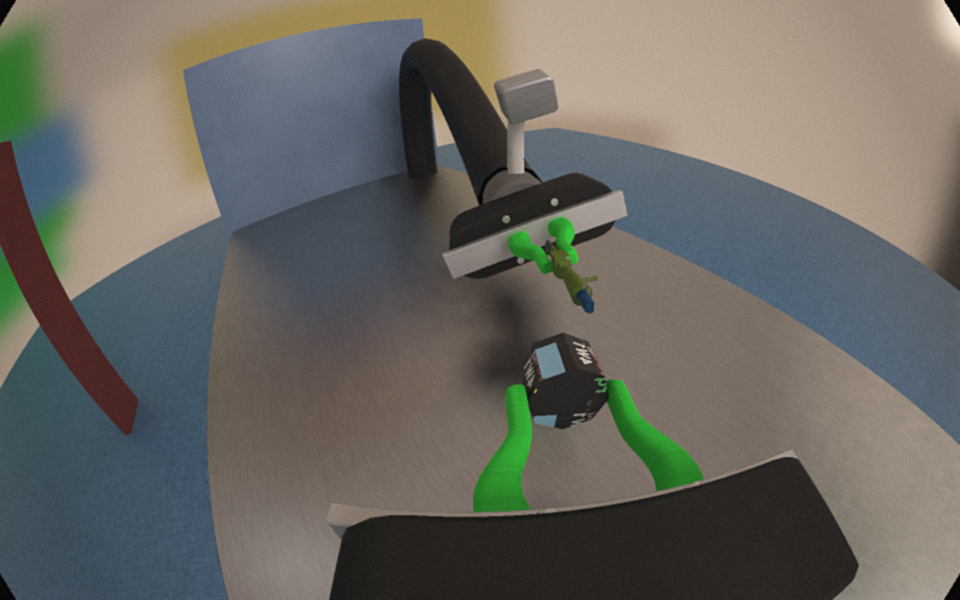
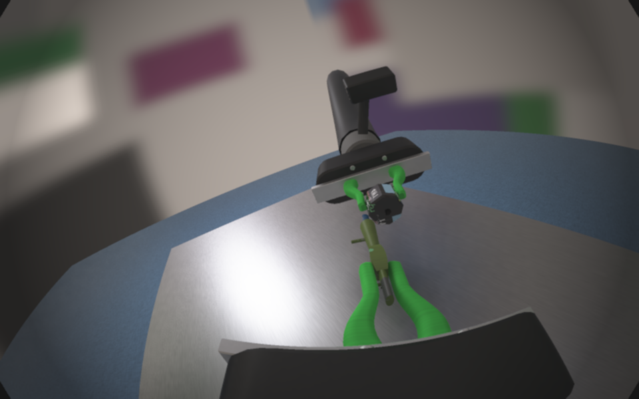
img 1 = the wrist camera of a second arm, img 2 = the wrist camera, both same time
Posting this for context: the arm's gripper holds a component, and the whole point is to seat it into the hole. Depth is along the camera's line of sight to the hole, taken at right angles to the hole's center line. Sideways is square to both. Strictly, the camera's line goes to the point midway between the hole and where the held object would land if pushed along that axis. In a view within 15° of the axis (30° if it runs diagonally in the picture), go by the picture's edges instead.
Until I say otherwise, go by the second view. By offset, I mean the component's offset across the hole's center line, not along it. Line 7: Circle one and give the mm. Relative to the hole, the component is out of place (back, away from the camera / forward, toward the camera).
Forward, toward the camera, 14.3 mm
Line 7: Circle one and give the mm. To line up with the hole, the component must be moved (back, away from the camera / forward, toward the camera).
Back, away from the camera, 14.3 mm
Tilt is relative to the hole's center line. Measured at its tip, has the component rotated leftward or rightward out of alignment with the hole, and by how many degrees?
Leftward, 3°
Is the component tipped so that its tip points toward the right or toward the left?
Its tip points toward the left.
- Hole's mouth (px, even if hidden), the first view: [555, 364]
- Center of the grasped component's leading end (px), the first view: [590, 308]
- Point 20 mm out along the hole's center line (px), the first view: [545, 334]
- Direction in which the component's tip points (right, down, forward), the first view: [0.07, 0.49, -0.87]
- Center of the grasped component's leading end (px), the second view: [364, 217]
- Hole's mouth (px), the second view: [387, 212]
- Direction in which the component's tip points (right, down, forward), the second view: [0.00, -0.45, 0.89]
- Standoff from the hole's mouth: 18.4 mm
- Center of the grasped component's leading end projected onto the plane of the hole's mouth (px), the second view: [361, 203]
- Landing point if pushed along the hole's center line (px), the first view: [605, 332]
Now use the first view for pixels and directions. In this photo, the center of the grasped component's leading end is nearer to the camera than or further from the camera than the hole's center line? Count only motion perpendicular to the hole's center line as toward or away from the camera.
Nearer
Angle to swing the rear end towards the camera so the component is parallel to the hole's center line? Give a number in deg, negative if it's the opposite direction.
-2
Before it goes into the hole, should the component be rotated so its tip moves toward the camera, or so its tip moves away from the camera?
It should be rotated so its tip moves toward the camera.
